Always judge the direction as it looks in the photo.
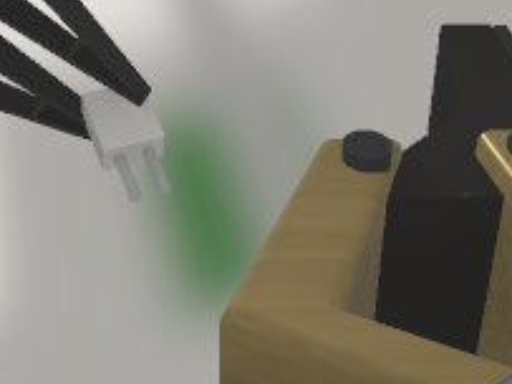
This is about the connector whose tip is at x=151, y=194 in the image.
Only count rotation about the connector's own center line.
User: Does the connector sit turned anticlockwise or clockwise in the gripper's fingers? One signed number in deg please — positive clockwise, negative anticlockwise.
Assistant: -26
